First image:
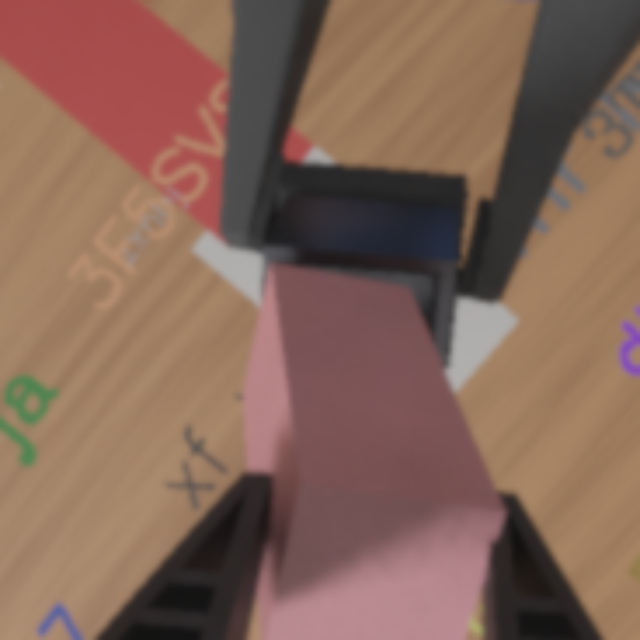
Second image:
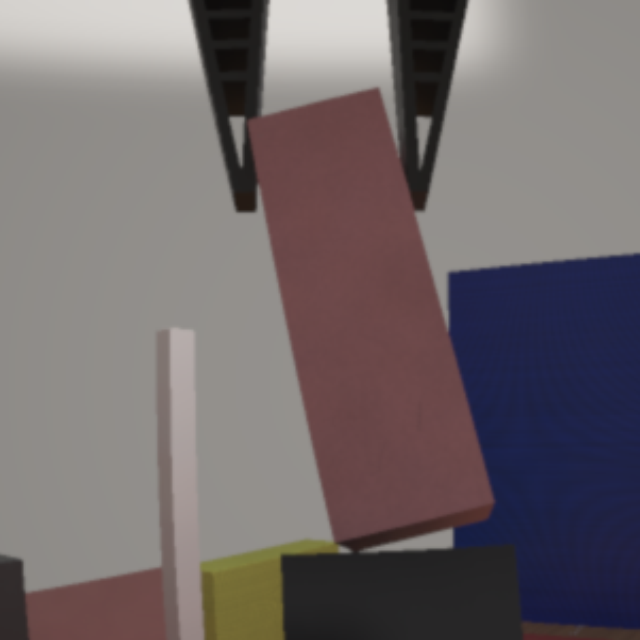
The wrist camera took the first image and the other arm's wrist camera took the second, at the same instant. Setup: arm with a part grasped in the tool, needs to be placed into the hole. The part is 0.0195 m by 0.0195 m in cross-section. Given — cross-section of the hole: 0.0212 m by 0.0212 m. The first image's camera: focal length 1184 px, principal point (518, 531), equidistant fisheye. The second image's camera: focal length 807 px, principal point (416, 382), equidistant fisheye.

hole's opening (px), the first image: (353, 340)
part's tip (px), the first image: (324, 339)
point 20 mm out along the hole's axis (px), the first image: (341, 407)
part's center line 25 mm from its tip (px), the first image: (342, 419)
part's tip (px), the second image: (417, 530)
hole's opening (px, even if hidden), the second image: (389, 566)
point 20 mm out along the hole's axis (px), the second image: (381, 420)
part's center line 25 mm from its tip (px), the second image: (373, 351)
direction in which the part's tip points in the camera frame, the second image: [0.24, 0.93, -0.27]
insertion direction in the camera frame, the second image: [0.06, 0.94, -0.35]
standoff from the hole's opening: 4.3 mm
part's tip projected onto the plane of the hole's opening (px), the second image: (420, 562)
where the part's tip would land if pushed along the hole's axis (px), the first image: (328, 327)
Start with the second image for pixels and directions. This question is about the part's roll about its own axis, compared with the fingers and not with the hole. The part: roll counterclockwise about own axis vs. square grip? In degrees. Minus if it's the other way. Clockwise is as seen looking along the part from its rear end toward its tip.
-10
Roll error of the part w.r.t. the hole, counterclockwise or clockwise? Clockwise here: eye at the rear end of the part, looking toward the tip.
clockwise
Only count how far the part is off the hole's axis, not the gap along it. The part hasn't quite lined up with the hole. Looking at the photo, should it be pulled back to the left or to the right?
It should be pulled back to the left.
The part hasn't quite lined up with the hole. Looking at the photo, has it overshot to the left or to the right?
It has overshot to the right.
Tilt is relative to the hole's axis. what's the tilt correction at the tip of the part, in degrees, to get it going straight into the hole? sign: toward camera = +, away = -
+4°
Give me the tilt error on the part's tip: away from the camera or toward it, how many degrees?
Away from the camera, 4°
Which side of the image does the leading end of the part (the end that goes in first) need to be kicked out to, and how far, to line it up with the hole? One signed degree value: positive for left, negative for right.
10°
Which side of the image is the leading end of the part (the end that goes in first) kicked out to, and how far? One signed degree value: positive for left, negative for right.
-10°
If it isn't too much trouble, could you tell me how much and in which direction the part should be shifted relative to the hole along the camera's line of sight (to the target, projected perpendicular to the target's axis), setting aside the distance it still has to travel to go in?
1.4 mm away from the camera
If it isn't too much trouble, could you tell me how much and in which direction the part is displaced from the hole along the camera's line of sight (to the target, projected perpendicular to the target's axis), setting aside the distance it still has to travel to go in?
1.4 mm toward the camera
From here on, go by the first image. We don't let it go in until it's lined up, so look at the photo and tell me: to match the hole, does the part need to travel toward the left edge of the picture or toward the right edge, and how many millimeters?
Toward the right edge, 4.0 mm
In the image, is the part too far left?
Yes
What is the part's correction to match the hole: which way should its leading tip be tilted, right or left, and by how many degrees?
Right, 10 degrees
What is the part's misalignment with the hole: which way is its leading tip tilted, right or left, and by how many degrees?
Left, 10 degrees
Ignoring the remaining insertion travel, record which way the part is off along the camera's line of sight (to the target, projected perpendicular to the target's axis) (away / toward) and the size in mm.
Toward, 1.3 mm
